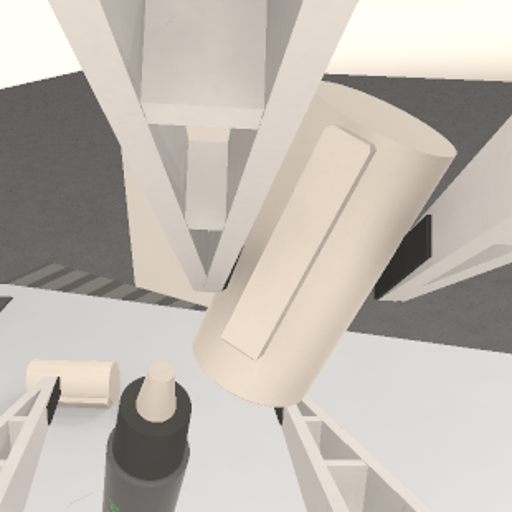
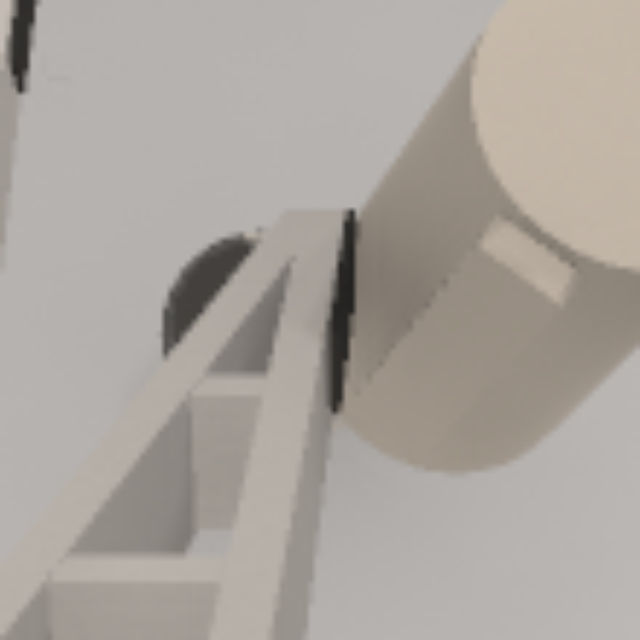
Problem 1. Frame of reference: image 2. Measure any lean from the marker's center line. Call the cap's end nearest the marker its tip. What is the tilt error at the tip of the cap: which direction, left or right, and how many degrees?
Left, 14°
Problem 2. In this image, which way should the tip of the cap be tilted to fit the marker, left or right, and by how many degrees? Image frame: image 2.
Right, 14 degrees
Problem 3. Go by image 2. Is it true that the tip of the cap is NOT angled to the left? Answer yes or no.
no
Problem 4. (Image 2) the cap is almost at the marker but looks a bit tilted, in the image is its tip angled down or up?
its tip is angled down.
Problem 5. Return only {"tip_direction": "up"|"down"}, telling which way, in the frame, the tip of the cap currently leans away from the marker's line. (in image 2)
{"tip_direction": "down"}
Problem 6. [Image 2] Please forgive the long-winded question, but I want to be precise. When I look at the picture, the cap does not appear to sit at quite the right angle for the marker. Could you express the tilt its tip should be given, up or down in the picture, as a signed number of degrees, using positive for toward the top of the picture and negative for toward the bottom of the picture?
+17°
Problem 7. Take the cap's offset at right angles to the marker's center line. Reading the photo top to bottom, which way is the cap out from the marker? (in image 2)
Toward the bottom
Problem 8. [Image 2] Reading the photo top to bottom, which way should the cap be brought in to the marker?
Toward the top
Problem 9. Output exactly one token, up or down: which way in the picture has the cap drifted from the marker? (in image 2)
down
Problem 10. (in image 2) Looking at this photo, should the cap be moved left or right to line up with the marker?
It should be moved left.
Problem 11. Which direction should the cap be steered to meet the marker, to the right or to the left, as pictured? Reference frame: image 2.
It should be steered to the left.
